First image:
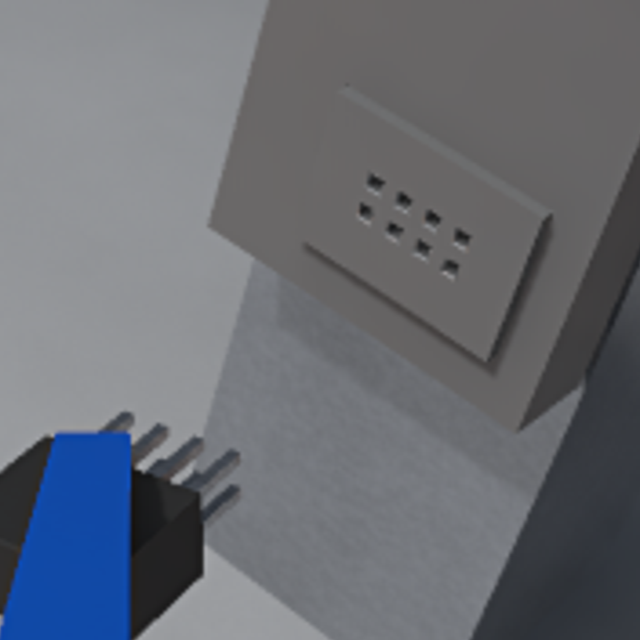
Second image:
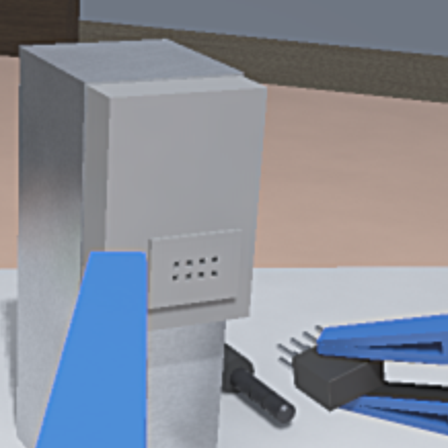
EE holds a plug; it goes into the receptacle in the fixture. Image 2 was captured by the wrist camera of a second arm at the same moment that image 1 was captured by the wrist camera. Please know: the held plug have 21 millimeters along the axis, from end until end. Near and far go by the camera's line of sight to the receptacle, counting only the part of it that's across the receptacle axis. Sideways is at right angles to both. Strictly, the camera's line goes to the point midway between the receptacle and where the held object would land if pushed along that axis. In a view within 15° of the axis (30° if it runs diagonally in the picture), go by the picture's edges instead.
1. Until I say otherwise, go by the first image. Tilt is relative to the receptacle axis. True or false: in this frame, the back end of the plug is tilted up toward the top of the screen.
False

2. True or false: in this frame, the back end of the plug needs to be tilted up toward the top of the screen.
True

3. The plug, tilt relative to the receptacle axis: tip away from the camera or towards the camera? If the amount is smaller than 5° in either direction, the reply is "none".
none

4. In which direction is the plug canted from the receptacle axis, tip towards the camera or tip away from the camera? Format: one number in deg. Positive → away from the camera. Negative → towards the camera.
1

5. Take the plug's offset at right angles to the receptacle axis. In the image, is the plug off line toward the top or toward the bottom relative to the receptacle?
Toward the bottom

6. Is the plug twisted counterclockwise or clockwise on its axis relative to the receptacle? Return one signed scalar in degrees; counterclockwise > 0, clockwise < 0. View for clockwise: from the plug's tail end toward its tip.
15
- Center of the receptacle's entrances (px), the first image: (412, 226)
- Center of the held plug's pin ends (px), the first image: (182, 453)
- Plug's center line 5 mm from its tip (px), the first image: (146, 484)
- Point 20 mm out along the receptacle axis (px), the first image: (288, 295)
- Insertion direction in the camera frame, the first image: [0.65, -0.45, 0.61]
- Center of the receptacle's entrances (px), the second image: (195, 269)
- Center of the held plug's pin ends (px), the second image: (298, 343)
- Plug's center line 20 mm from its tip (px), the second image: (354, 381)
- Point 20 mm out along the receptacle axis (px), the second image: (235, 297)
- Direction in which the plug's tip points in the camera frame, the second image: [-0.52, -0.42, 0.74]
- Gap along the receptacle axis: 39.9 mm
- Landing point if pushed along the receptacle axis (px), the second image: (214, 283)
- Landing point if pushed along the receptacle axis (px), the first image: (444, 291)
